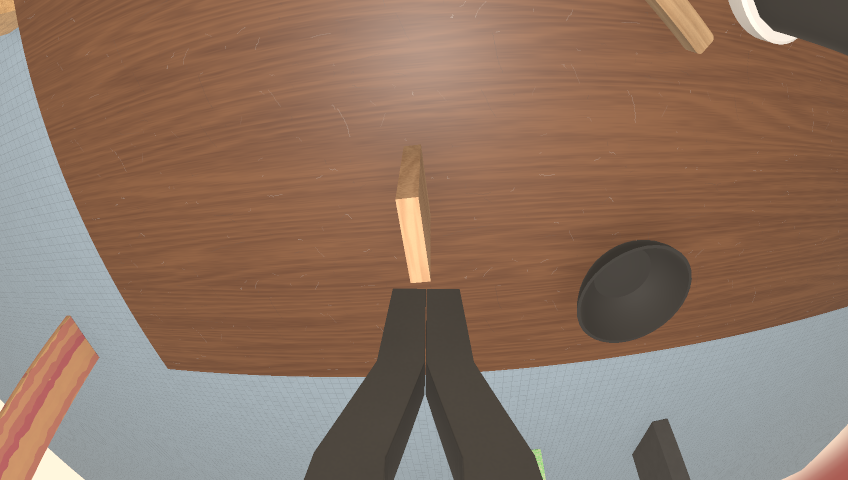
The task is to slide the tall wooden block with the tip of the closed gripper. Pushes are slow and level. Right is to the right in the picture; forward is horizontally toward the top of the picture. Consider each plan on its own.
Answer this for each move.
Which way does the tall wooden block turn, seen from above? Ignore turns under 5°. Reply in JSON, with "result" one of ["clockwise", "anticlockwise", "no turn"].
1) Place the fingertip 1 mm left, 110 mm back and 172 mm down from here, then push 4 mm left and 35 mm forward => {"result": "no turn"}
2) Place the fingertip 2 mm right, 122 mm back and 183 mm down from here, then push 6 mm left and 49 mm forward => {"result": "no turn"}
